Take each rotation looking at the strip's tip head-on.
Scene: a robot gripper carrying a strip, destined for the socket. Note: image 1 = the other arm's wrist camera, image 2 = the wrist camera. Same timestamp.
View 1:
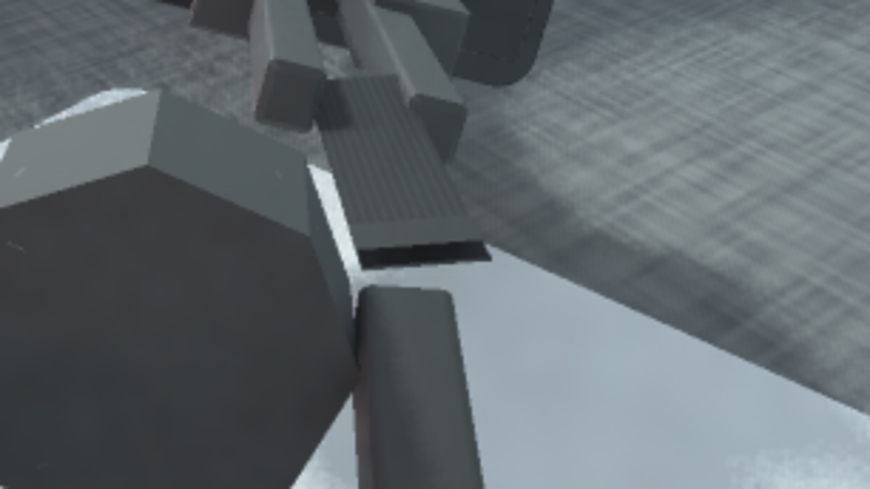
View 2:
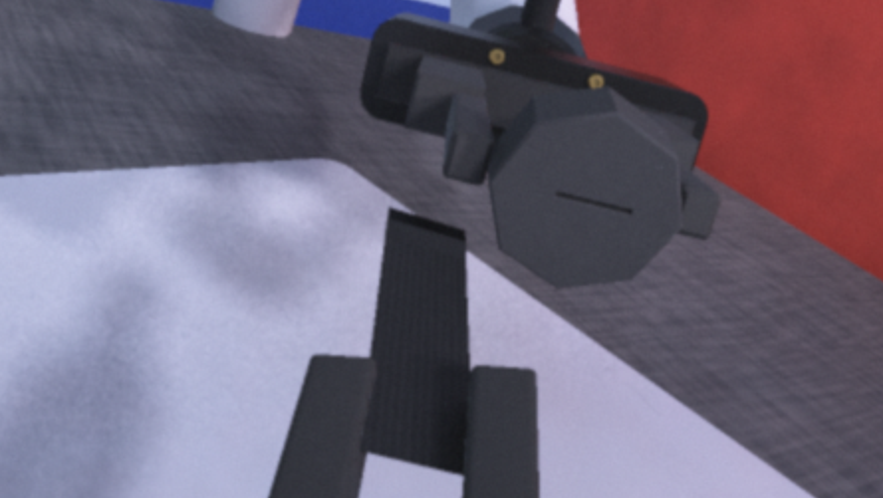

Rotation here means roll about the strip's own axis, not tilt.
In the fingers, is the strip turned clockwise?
no
